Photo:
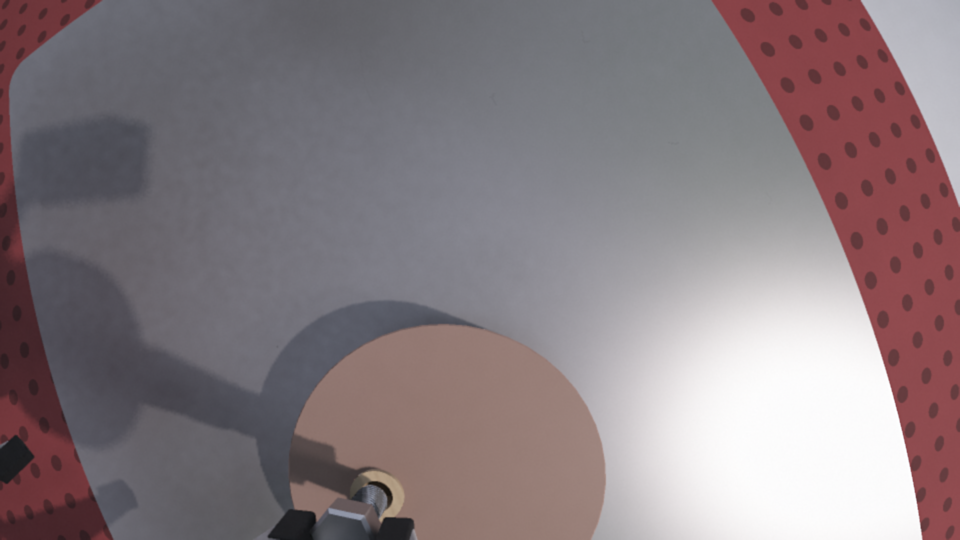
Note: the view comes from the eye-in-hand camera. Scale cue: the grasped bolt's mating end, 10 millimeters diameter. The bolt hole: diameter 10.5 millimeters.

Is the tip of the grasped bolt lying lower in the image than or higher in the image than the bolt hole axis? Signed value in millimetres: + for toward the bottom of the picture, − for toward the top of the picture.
-1
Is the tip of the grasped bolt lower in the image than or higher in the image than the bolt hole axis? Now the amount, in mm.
Higher, 1 mm
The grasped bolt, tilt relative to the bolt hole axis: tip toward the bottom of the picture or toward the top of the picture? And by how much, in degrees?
0°
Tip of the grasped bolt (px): [371, 499]
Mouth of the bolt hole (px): [376, 496]
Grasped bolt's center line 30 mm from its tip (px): [346, 536]
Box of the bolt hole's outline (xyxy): [359, 480, 392, 512]
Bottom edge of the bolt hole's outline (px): [376, 512]
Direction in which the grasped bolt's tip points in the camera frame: [0.01, 0.11, 0.99]
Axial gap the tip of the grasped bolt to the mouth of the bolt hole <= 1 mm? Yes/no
No
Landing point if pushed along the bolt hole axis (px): [375, 494]
